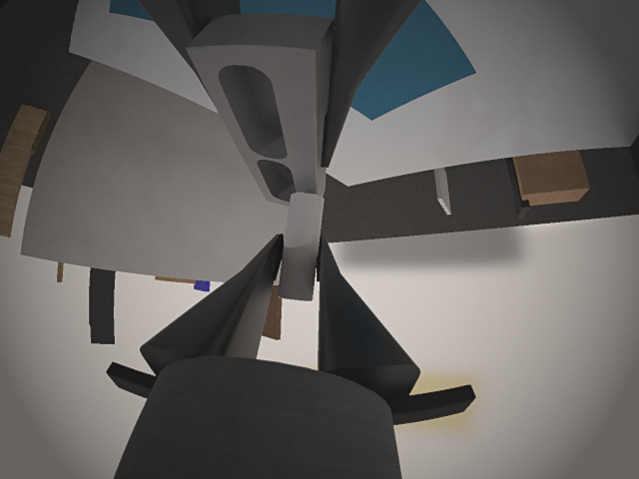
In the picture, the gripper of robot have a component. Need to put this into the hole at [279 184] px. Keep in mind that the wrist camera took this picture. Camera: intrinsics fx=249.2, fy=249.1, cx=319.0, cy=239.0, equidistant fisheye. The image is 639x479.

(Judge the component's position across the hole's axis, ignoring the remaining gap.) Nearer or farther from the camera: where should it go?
nearer
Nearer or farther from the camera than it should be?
farther
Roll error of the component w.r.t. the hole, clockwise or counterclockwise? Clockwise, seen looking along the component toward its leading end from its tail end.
Clockwise
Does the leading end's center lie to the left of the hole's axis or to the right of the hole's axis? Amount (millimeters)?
Right, 18 mm
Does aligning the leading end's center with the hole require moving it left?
Yes
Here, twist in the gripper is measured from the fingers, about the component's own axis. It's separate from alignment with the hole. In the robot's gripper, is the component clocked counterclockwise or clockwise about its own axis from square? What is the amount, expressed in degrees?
Clockwise, 9.5°
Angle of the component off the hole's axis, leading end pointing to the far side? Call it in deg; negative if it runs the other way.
-0.7
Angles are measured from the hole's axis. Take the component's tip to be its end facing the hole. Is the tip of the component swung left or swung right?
It's swung left.
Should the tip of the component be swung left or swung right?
It should be swung right.
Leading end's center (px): (303, 207)
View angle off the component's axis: 74.0°
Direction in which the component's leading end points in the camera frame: [0.11, -0.98, 0.16]
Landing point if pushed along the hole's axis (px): (306, 199)
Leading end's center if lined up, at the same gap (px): (277, 192)
